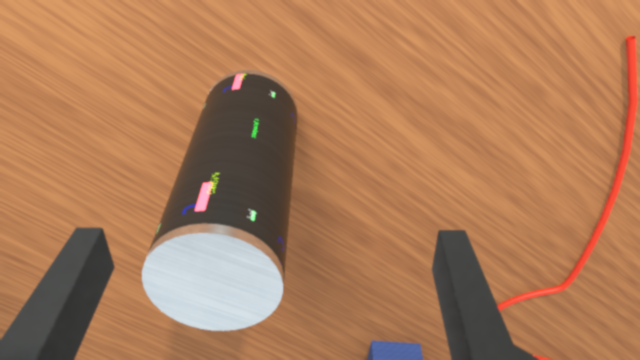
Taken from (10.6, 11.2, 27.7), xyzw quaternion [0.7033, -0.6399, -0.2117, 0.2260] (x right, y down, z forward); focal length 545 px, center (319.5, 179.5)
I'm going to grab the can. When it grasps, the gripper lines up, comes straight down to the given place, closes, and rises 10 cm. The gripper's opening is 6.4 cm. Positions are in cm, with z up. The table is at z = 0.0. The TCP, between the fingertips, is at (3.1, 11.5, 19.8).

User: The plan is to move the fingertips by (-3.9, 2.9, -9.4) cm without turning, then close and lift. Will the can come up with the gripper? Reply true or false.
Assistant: false

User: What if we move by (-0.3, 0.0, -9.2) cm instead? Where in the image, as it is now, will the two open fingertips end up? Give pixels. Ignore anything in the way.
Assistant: (198, 66) and (388, 67)
